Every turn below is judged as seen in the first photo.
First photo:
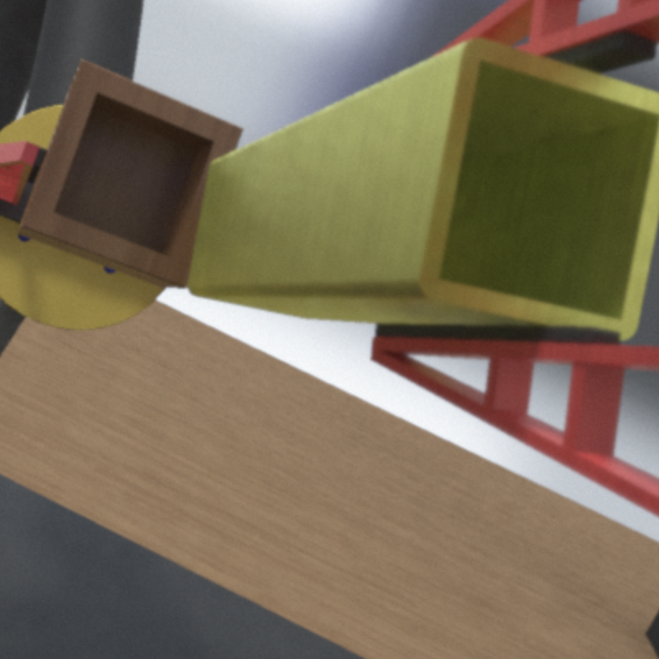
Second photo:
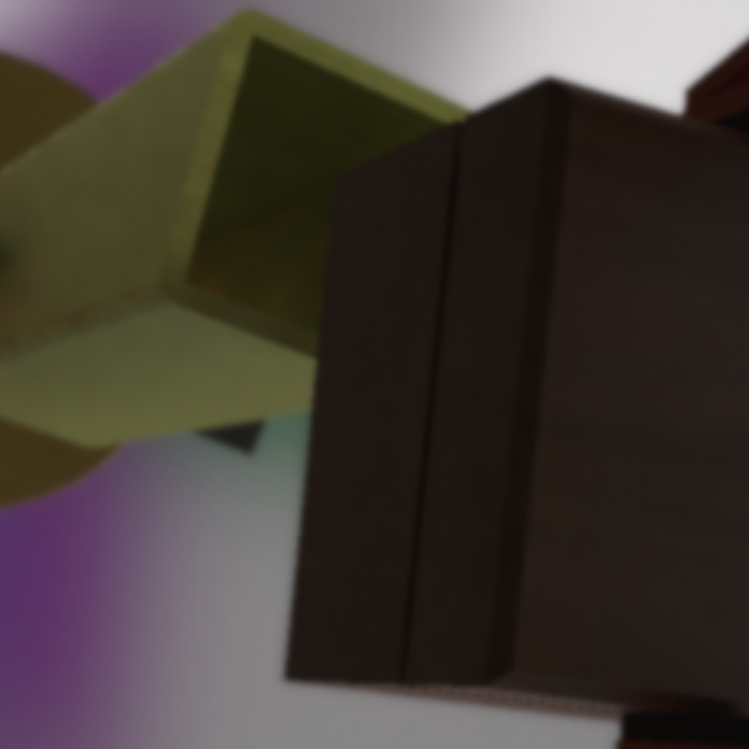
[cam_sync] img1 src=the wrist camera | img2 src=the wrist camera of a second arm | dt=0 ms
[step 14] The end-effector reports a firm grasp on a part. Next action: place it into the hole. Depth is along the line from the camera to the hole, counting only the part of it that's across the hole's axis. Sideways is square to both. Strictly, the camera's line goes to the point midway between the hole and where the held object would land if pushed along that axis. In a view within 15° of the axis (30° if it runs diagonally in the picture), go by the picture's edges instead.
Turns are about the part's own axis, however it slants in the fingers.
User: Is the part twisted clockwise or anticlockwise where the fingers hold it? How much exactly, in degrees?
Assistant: 2.7 deg clockwise
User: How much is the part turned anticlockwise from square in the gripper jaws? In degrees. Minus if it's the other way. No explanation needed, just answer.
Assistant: -2.7
